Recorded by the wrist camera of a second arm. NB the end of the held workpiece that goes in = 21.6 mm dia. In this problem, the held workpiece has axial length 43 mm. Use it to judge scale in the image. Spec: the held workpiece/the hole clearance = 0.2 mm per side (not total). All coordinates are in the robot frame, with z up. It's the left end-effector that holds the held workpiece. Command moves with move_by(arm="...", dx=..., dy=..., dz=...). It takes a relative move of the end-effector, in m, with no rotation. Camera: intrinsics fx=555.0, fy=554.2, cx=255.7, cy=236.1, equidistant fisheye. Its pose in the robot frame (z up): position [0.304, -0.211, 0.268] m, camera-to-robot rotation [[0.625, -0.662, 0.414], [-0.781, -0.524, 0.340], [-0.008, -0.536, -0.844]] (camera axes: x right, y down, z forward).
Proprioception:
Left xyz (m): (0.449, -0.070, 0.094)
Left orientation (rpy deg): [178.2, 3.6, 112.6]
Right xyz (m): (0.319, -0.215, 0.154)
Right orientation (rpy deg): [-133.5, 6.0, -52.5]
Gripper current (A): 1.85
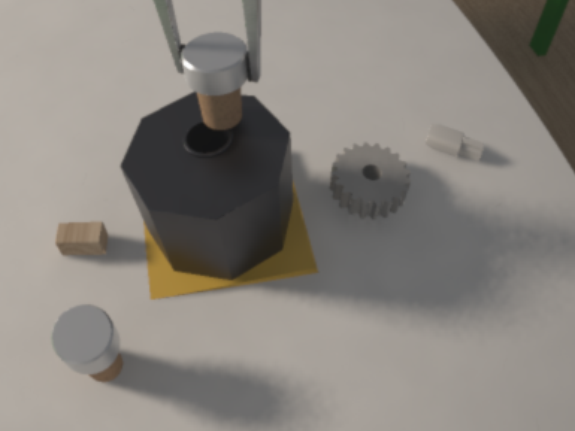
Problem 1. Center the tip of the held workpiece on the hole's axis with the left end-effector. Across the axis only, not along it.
move_by(arm="left", dx=-0.014, dy=-0.002, dz=-0.001)
